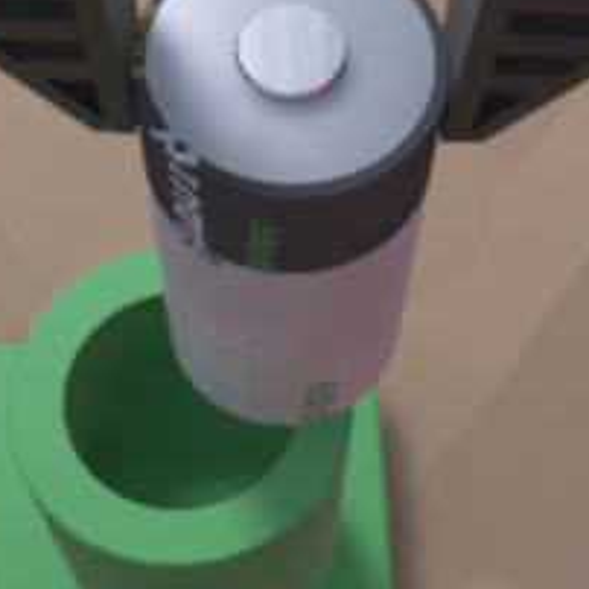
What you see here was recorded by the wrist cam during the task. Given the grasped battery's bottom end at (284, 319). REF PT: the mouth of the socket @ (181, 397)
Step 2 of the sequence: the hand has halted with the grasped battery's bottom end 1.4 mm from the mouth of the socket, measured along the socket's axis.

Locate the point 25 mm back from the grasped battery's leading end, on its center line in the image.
(287, 210)

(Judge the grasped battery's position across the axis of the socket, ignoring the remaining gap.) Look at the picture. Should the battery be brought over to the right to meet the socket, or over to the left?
left

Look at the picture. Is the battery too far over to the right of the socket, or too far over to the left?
right

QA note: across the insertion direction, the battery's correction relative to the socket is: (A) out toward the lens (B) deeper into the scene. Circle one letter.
A

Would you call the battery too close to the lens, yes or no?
No

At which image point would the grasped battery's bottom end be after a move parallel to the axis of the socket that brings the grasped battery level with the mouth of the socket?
(284, 324)

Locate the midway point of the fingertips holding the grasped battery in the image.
(290, 98)

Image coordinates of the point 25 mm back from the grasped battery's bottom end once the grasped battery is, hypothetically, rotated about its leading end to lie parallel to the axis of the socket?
(287, 210)

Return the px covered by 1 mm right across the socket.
9.0

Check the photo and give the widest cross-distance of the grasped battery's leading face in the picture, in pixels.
228

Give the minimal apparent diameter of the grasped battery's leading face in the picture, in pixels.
206
